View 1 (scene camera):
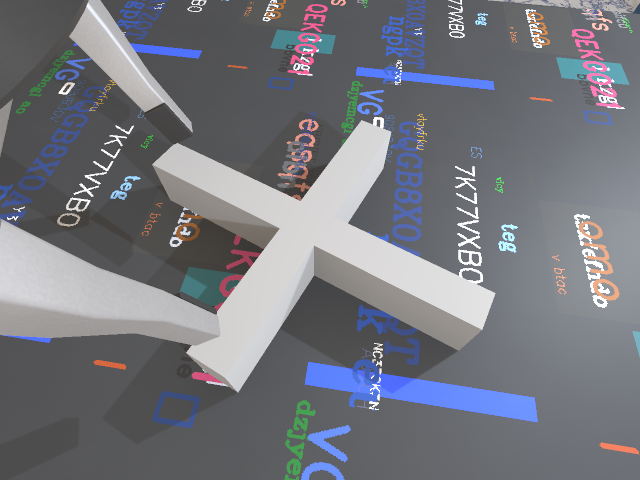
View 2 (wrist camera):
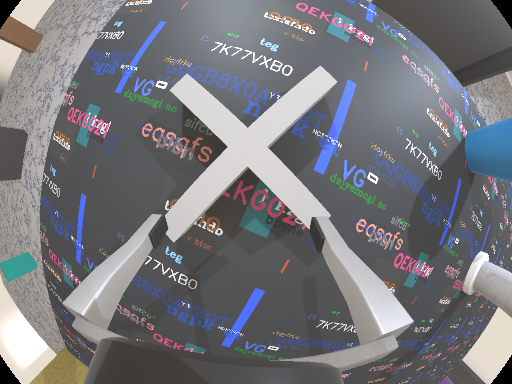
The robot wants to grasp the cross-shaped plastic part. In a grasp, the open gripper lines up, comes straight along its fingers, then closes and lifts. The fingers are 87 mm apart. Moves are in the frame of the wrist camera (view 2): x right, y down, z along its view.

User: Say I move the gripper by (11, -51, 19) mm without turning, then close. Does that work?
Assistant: Yes

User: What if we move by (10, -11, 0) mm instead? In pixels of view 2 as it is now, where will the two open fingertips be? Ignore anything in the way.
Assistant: (181, 204) and (327, 205)

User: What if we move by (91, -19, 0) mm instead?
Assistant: (318, 191) and (417, 192)
